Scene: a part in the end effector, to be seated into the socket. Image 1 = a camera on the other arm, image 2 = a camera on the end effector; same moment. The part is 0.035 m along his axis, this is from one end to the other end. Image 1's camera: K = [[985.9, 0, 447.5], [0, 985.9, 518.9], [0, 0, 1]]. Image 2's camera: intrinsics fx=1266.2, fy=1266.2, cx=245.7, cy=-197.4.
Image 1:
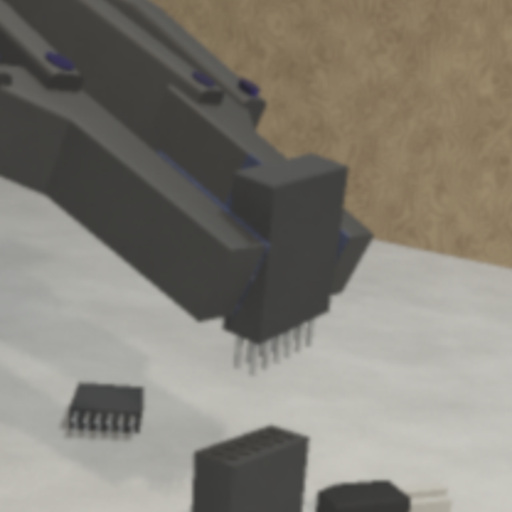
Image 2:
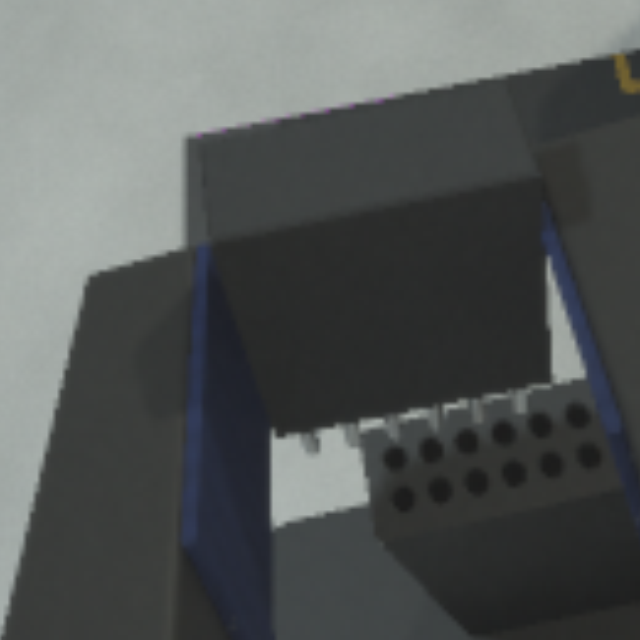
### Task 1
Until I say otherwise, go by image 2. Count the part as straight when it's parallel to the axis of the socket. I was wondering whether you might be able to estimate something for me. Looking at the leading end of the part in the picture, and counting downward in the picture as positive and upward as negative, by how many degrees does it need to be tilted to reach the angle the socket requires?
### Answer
-9°
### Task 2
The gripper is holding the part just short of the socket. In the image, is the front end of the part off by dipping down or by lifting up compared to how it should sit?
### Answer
down
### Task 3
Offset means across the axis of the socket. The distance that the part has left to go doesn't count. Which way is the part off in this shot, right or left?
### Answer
It's off to the left.
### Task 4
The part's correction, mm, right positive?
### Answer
3.8 mm
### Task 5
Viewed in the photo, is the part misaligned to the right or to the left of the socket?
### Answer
Left
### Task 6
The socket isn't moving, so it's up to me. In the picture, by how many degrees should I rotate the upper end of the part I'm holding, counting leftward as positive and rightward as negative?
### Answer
7°
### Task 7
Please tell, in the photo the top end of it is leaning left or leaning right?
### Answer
right
